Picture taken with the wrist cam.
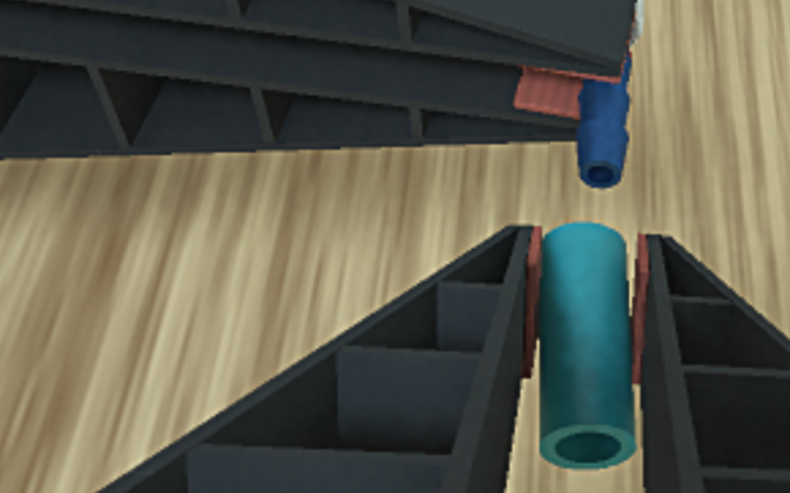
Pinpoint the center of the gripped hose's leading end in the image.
(583, 247)
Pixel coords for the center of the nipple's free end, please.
(600, 174)
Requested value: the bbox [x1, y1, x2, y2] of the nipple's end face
[578, 160, 621, 188]
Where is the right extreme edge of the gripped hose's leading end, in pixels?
(626, 248)
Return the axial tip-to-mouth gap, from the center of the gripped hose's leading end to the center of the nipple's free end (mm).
12.3
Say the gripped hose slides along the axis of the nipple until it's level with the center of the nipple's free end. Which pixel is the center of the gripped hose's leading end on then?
(587, 178)
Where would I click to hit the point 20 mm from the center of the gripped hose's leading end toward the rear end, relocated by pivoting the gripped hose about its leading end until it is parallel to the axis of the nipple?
(575, 372)
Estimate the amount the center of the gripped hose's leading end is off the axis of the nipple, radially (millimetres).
2.0
